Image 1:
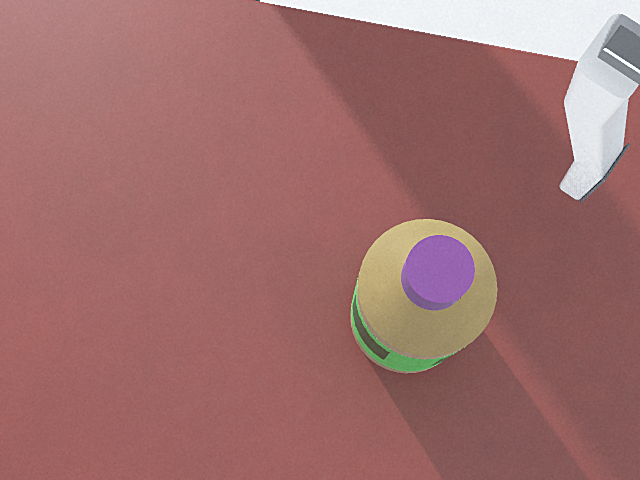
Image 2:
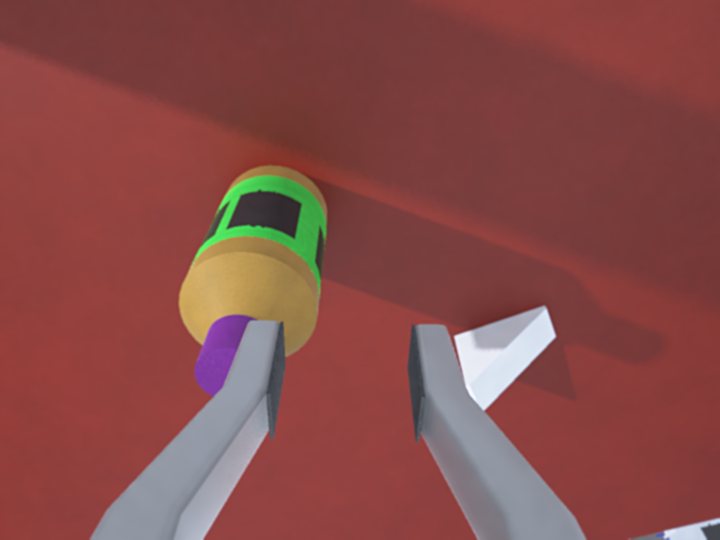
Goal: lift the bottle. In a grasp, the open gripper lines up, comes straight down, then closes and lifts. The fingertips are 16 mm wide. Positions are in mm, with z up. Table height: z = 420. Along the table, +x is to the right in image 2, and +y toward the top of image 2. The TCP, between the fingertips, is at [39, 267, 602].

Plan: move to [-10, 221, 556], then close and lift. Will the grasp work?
Yes.
